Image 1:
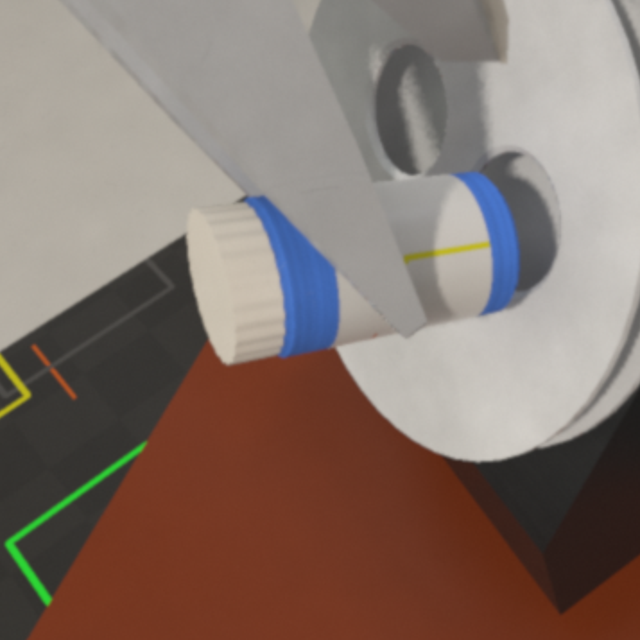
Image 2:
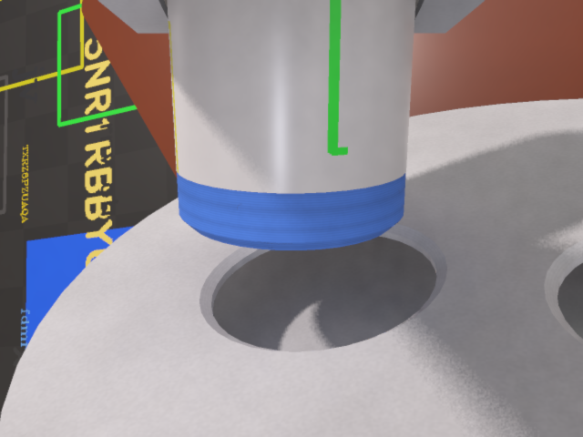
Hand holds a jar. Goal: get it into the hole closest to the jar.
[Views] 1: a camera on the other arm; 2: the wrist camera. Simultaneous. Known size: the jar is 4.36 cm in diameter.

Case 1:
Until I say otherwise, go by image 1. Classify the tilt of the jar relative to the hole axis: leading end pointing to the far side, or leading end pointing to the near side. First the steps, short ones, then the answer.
If it were straight, the jar would be seen about 51° from end-on
It's seen about 63° from end-on
Its tail end leans 63 - 51 = 12° to the far side, so its leading end points to the near side
Answer: near side
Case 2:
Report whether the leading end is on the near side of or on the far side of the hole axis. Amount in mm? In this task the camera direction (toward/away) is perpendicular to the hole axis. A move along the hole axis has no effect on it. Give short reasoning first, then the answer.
Image 1: leading end at (487, 242), hole at (508, 222)
Image 2: leading end at (291, 216), hole at (320, 273)
Let g be the gap along the axis, d the offset away from image 1's camera, and s the offset downward in image 1
s ≈ 5.8 mm
In image 1 it looks 6.9 mm out along the axis: 0.76 g + 0.65 d - 0.01 s = 6.9
In image 2 it looks -3.6 mm across the axis (right is positive): 0.97 d - 0.25 s = -3.6
Solving: g = 11.1 mm, d = -2.2 mm
Answer: near side, 2.2 mm
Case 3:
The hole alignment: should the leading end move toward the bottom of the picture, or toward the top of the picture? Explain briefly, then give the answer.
Leading end at (487, 242), hole at (508, 222)
Gap along the axis ≈ 11.0 mm
Pushed straight in, it lands at (514, 240)
Its miss has a component of 18.2 px toward the bottom of the picture
Scale that way ≈ 3.17 px/mm
Offset = 18.2 / 3.17 = 5.7 mm
Answer: up
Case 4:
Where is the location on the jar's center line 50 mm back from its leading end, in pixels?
(327, 268)
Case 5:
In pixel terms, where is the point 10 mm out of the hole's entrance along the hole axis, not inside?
(483, 223)
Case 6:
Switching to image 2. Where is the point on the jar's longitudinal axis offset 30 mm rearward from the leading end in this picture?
(291, 59)
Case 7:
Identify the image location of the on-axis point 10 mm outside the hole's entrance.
(312, 228)
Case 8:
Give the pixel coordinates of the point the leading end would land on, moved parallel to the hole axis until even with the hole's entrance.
(300, 264)
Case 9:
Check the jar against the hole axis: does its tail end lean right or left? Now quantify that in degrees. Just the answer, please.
right, 11 degrees
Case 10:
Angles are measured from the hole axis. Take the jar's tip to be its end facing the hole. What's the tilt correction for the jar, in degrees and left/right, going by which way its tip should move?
11° right
